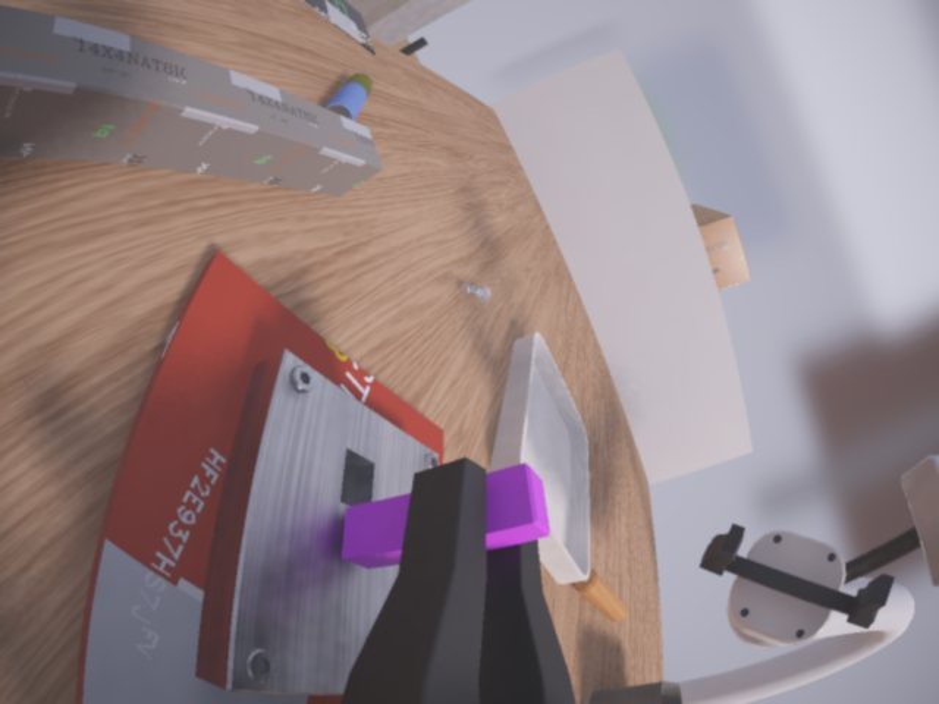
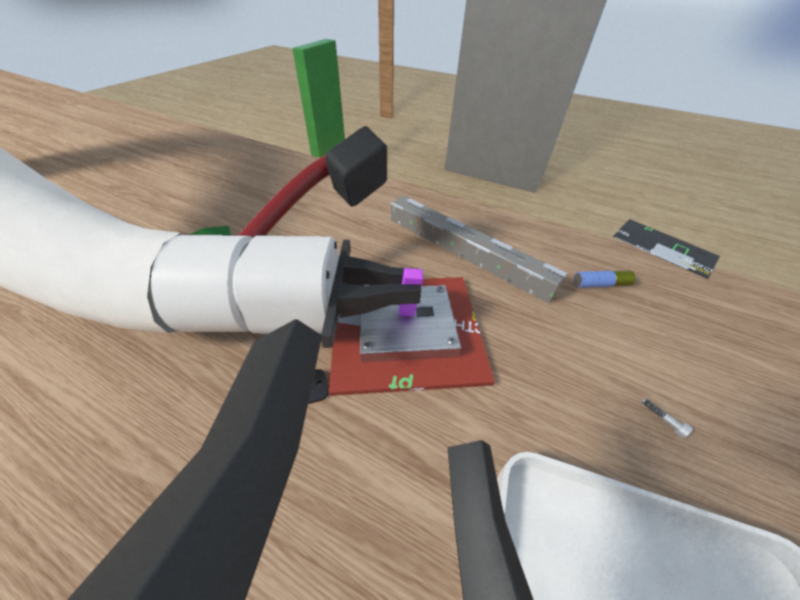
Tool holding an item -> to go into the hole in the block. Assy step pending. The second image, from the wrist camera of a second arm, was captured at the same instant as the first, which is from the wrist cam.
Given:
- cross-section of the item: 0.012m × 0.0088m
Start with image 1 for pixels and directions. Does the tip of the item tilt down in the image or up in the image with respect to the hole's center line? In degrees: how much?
2° down

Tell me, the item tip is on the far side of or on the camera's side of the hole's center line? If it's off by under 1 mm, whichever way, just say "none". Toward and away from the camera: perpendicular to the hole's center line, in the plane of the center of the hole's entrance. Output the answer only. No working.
camera's side

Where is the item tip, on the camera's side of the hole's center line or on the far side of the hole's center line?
camera's side

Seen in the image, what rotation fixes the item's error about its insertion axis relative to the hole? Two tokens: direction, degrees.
anticlockwise 4

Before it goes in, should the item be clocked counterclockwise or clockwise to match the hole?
counterclockwise

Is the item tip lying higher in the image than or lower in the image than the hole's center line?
lower

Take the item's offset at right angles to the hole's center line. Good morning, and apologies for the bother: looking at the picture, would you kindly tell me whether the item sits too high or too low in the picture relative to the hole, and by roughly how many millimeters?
Too low, by 13.0 mm

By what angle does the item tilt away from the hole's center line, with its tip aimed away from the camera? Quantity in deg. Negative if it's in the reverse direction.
-5
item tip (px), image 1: (354, 538)
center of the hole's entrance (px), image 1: (358, 481)
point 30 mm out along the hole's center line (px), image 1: (469, 455)
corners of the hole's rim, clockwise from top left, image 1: (346, 447), (375, 463), (371, 515), (339, 502)
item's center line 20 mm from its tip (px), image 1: (432, 524)
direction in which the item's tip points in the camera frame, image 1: [-0.90, 0.34, 0.27]
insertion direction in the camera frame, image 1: [-0.87, 0.32, 0.37]
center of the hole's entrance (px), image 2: (424, 311)
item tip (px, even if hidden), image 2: (406, 311)
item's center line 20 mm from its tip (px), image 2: (409, 294)
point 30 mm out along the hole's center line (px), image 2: (428, 284)
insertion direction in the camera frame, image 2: [-0.03, 0.68, 0.73]
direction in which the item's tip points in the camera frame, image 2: [-0.10, 0.63, 0.77]
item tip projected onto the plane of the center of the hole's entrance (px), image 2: (406, 312)
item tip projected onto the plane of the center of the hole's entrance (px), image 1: (352, 539)

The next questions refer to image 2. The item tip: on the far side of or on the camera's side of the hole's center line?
camera's side

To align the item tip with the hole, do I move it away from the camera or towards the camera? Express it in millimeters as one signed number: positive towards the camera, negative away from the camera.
-2.1
